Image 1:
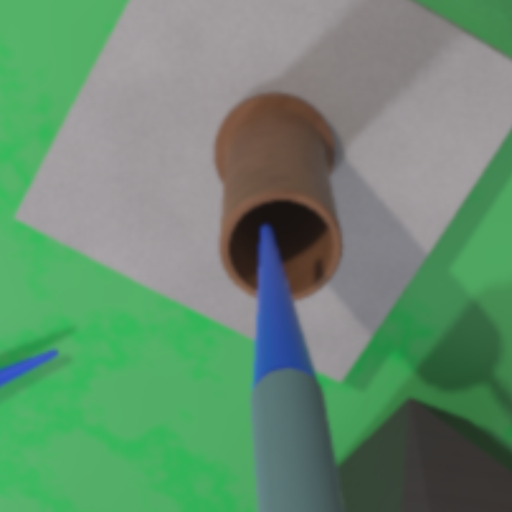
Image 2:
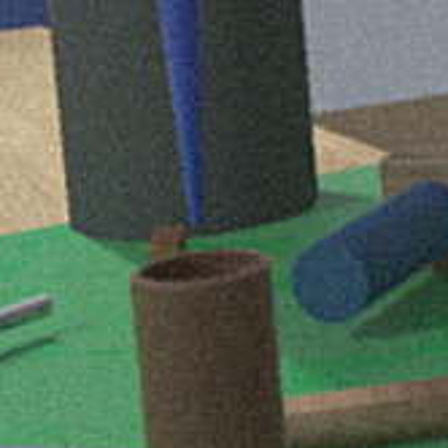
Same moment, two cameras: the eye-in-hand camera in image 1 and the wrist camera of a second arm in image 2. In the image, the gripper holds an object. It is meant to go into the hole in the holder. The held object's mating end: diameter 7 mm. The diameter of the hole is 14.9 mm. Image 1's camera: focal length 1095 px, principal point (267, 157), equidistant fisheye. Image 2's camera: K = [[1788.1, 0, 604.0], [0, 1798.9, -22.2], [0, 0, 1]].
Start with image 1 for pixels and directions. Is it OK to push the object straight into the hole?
No. Tilt the object's tail end 2° nearer to the camera, pivoting on its tip. Move the object 5 mm further from the camera. Then guide it straight in.
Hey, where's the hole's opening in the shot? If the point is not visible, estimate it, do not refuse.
(281, 248)
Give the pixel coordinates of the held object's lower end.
(266, 230)
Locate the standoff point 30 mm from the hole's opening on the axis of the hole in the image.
(288, 350)
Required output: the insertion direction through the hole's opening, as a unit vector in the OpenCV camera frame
[-0.02, -0.32, 0.95]
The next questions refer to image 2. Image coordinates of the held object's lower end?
(197, 223)
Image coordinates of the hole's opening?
(200, 266)
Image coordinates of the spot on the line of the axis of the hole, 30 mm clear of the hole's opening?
(177, 25)
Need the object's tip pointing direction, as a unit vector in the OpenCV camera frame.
[0.04, 0.99, 0.14]
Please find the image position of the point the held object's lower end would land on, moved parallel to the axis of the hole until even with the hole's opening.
(200, 256)
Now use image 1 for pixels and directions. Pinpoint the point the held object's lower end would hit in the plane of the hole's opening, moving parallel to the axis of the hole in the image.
(265, 218)
